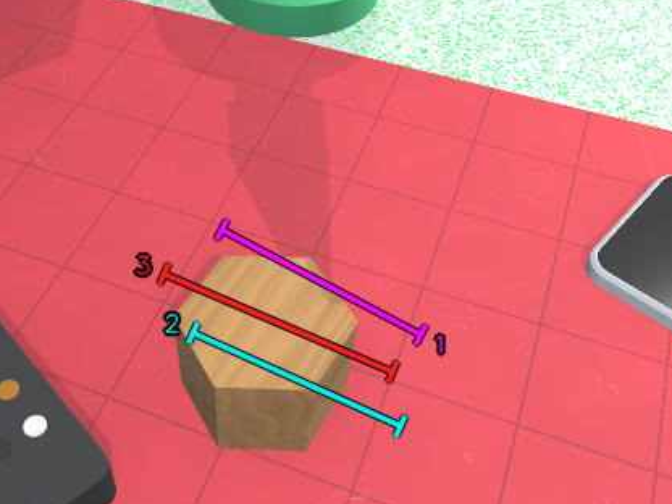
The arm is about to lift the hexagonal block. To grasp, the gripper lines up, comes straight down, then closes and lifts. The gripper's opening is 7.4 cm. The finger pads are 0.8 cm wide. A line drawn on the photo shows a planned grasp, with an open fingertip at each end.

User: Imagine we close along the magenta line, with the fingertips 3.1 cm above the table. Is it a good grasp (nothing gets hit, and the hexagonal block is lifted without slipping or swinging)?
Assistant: No.
